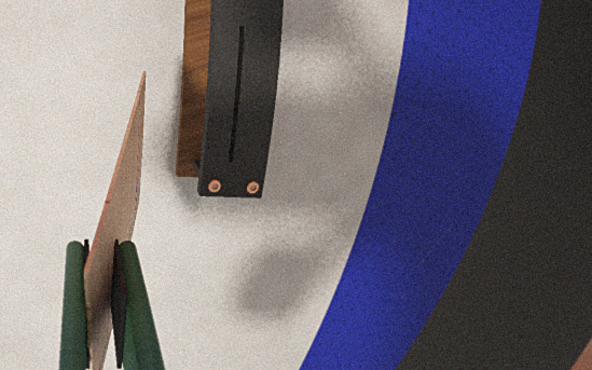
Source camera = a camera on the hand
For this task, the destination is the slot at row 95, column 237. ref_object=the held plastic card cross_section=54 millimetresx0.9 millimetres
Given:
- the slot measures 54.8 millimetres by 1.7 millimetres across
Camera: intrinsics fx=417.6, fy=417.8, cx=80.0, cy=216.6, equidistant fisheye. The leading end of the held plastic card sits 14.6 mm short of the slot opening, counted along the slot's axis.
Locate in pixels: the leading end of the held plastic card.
[141, 141]
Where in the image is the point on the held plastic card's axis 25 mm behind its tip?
[132, 182]
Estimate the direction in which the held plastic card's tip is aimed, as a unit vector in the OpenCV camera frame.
[0.23, -0.65, 0.73]
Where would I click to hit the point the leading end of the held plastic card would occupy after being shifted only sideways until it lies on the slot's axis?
[249, 102]
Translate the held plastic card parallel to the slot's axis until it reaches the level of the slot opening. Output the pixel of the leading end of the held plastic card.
[138, 131]
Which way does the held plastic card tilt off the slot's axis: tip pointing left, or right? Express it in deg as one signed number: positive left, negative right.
-10
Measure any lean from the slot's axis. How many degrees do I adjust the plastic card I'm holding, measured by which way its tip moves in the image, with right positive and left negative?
-10°
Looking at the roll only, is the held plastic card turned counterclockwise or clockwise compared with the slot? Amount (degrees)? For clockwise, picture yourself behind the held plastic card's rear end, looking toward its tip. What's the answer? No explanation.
0°
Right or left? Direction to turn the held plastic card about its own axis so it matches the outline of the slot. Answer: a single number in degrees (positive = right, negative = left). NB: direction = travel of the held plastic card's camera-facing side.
0
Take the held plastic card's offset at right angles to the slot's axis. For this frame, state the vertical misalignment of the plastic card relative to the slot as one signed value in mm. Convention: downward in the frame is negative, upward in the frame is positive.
-16 mm
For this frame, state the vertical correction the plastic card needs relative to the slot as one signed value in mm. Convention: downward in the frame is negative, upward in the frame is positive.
+16 mm
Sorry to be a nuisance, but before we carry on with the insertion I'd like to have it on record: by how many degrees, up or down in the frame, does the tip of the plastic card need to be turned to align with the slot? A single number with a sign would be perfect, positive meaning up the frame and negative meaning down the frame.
-15°
